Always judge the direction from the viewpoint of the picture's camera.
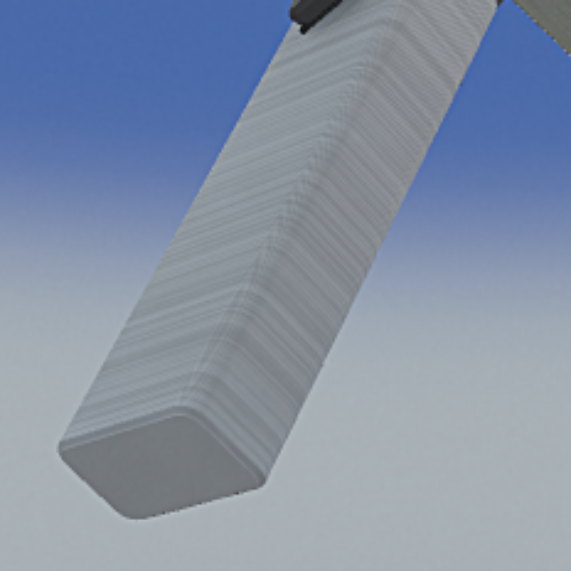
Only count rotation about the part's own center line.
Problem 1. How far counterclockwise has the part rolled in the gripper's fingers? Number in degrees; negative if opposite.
-7
